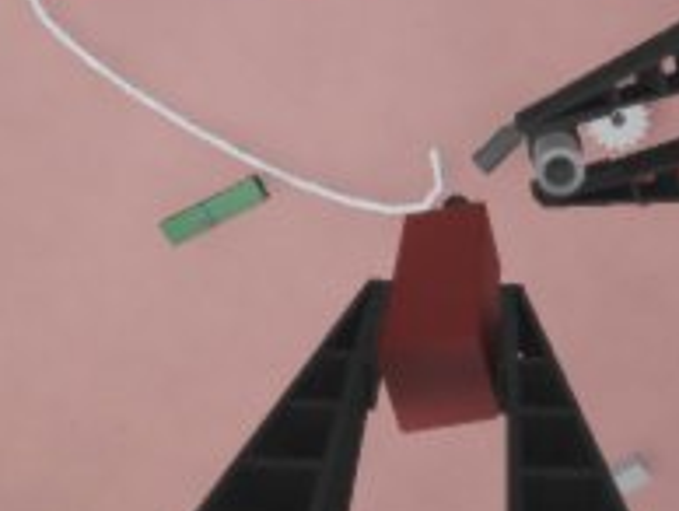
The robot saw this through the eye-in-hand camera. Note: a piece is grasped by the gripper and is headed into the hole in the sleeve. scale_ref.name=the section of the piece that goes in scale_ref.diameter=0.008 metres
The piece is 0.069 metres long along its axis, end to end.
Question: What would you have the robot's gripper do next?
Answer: Tilt the piece's rear end 10° closer to the camera, pivoting on its tip. Move the piece 28 mm right and 9 mm closer to the camera. Then slide it straight in.
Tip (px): [457, 206]
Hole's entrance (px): [559, 171]
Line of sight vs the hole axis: 18°
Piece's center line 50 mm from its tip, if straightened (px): [443, 287]
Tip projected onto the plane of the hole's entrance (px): [457, 205]
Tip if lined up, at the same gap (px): [560, 172]
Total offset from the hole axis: 30 mm
